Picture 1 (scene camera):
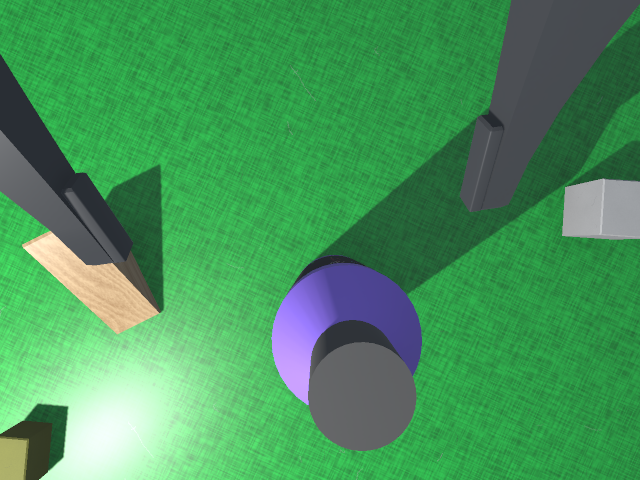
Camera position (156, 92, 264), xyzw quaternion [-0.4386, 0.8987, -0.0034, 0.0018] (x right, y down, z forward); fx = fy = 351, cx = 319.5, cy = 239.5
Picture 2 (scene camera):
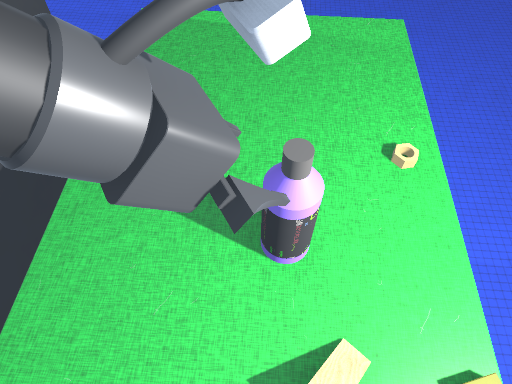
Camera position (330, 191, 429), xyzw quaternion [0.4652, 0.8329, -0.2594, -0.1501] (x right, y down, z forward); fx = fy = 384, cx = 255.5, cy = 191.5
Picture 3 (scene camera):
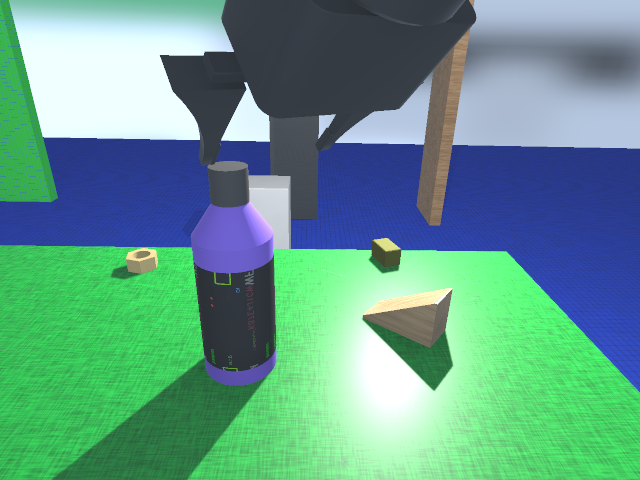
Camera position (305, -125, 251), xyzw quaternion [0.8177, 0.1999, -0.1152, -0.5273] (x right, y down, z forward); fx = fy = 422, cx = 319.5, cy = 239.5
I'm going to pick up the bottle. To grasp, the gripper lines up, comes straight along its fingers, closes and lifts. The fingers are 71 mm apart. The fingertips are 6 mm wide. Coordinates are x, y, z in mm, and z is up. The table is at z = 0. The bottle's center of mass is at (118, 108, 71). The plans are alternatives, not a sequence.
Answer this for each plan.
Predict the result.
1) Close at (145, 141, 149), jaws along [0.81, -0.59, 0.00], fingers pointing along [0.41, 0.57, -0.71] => It slips out as the fingers close.
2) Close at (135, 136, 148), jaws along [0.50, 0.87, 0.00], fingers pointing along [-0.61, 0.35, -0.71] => A finger hits the bottle on the way in.
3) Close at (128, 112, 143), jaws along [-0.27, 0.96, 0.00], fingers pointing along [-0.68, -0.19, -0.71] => It slips out as the fingers close.
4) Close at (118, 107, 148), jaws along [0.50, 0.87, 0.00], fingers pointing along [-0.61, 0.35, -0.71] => It's held firmly, and lifts cleanly.
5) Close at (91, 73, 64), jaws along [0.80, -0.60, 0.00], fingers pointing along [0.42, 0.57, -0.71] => The fingers miss it, and close on air.
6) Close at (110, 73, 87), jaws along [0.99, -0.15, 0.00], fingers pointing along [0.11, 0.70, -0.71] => The fingers miss it, and close on air.
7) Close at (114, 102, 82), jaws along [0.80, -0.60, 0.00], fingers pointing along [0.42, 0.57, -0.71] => It's held firmly, and lifts cleanly.
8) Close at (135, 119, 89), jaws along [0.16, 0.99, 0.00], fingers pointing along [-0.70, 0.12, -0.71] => A finger hits the bottle on the way in.
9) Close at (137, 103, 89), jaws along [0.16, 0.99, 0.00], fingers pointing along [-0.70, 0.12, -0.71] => It slips out as the fingers close.
